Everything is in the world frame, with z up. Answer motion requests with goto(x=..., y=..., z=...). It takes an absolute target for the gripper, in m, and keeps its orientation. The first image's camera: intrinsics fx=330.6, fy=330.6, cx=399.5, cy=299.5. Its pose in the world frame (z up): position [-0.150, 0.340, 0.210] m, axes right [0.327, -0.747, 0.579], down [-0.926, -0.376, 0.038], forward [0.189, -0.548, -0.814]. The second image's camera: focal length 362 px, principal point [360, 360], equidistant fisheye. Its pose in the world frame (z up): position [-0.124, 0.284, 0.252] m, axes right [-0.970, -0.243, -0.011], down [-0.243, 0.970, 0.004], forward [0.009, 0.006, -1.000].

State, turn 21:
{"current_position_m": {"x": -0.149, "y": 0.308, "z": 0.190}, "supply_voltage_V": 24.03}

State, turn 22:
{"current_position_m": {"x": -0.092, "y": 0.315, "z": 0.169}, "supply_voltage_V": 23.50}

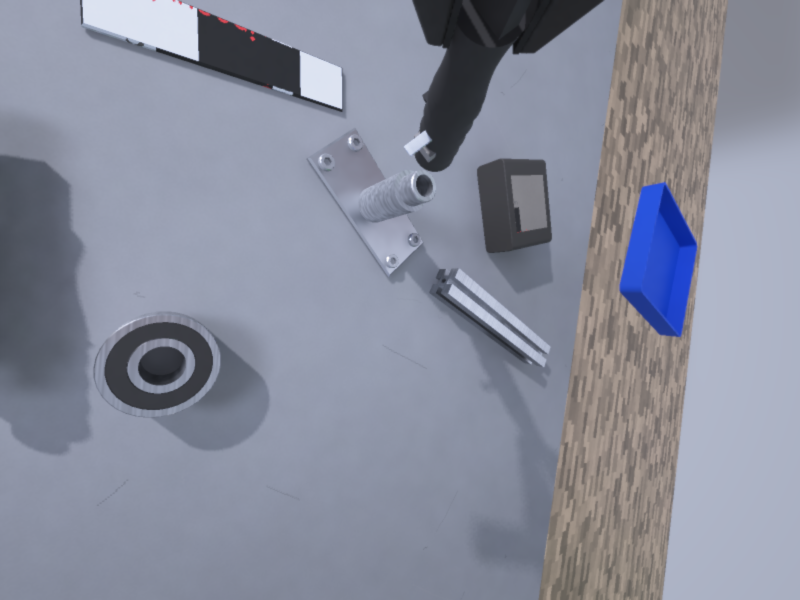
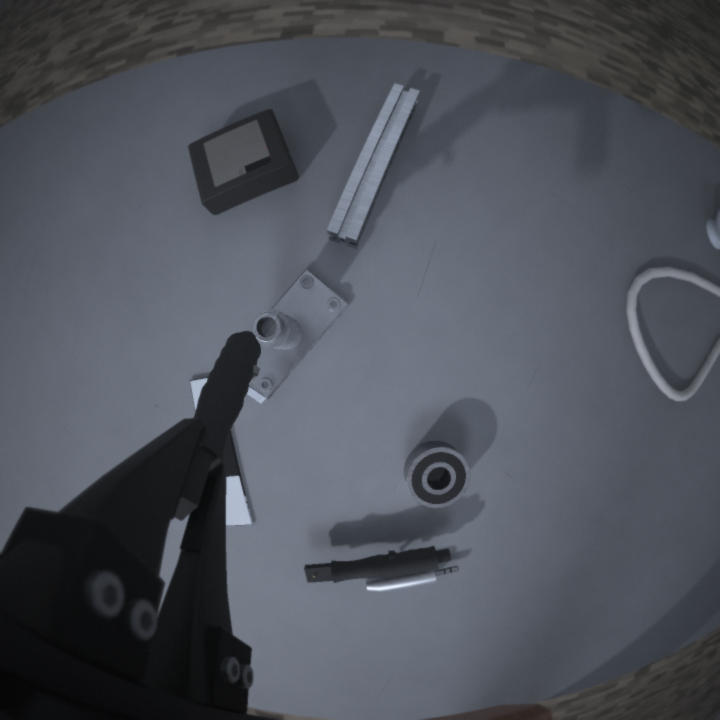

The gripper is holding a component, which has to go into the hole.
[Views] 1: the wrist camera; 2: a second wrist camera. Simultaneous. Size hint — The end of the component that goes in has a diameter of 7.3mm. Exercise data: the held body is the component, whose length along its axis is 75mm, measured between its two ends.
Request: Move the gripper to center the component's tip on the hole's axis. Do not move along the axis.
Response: goto(x=-0.096, y=0.309, z=0.169)
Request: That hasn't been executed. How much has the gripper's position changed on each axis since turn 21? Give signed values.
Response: {"x": 0.057, "y": 0.007, "z": -0.021}
